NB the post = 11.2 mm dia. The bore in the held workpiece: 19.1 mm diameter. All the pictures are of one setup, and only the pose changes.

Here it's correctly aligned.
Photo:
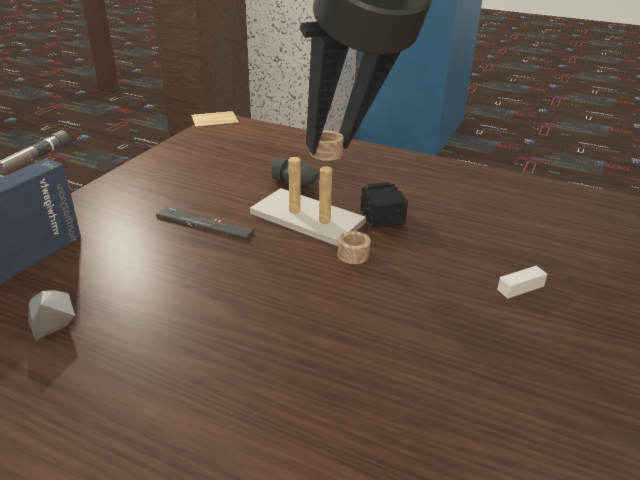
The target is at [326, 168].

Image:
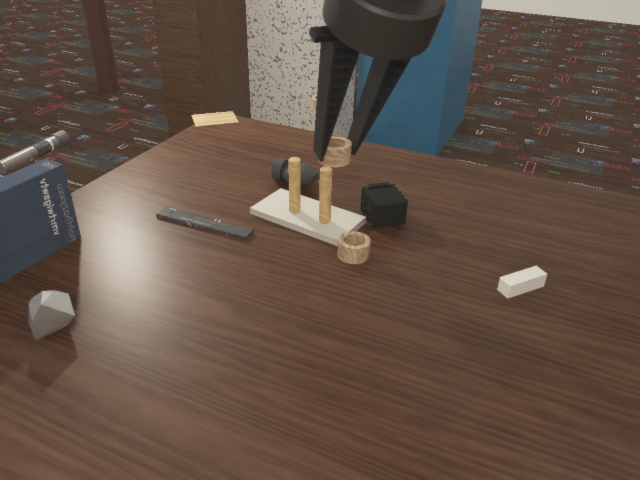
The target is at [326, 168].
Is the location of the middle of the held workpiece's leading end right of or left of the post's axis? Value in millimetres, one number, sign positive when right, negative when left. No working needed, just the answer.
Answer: 6.9
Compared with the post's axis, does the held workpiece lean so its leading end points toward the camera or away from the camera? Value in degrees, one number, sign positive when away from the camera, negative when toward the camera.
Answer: 0

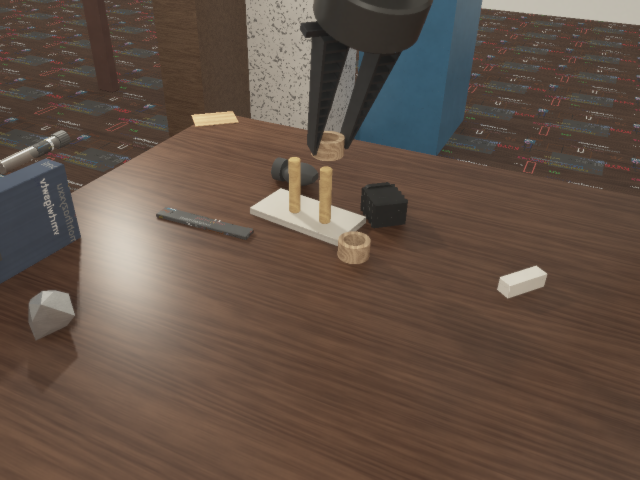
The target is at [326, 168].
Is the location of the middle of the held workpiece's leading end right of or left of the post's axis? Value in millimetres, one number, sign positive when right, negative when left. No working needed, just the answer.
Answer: 1.0
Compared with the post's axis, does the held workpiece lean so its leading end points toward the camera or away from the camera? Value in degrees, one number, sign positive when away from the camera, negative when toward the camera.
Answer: 0

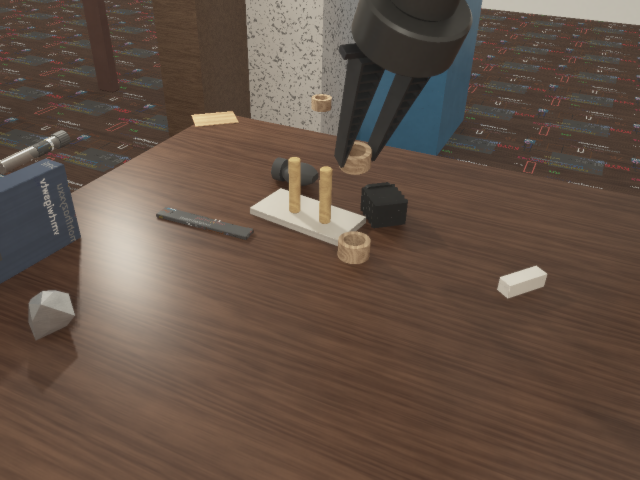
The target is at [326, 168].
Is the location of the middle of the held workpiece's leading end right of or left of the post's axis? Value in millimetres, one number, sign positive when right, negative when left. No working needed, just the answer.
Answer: 25.6
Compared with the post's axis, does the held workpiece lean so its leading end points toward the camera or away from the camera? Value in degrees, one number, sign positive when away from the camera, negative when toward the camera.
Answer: 11
